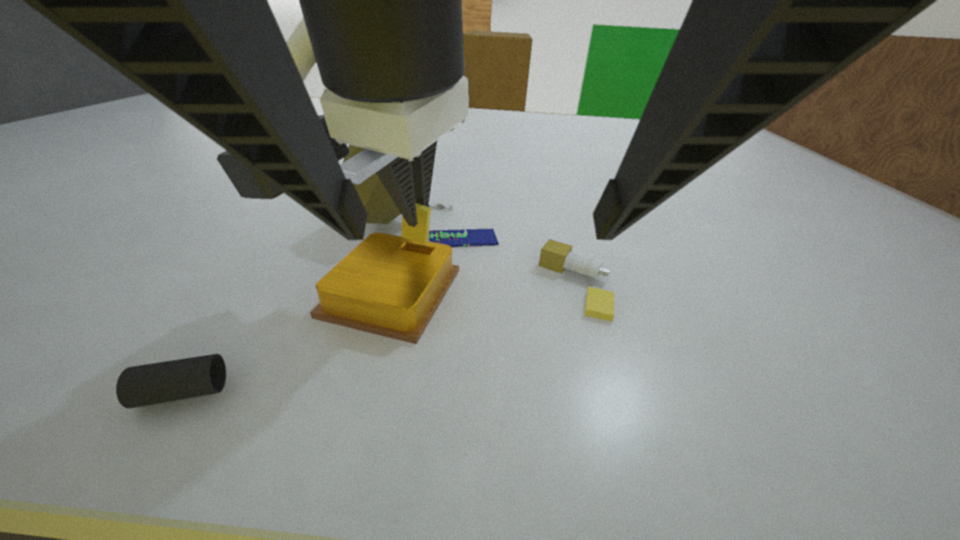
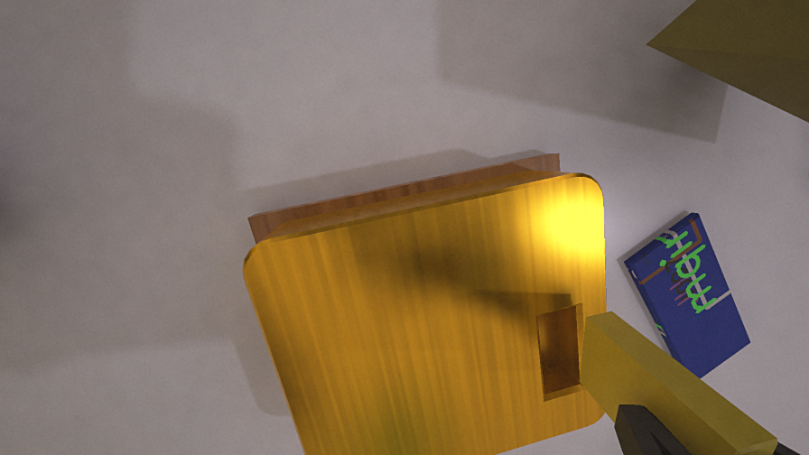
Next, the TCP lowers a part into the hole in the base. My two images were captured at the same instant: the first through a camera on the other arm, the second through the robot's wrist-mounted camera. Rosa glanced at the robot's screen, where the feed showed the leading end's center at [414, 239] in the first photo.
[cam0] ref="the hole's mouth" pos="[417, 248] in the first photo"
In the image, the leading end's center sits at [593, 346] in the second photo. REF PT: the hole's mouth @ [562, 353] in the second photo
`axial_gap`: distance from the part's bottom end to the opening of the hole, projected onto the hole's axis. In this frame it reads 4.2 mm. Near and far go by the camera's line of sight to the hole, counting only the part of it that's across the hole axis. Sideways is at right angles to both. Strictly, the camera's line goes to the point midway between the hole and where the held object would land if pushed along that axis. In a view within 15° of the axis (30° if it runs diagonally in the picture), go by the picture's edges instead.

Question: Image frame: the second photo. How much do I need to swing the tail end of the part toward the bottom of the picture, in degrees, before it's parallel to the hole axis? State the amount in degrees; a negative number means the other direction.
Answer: -6

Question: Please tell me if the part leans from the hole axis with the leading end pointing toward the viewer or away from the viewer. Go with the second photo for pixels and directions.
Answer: toward

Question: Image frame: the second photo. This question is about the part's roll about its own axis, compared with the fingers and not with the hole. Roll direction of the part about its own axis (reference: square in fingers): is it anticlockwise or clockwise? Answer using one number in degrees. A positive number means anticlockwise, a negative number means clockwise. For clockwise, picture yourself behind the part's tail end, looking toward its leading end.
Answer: 9
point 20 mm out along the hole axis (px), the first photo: [415, 222]
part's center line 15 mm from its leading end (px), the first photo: [416, 220]
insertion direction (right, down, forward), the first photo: [-0.05, 0.82, 0.57]
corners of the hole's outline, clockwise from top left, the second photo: [540, 317], [578, 307], [583, 387], [547, 397]
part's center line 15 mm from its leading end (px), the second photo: [660, 412]
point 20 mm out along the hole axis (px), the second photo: [643, 431]
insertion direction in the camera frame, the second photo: [-0.14, -0.21, 0.97]
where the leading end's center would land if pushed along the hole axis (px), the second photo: [579, 335]
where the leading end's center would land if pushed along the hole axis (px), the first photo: [414, 244]

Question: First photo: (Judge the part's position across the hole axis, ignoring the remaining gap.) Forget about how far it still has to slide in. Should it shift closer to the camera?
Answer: Yes

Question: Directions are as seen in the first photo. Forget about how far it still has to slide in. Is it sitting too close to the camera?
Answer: No
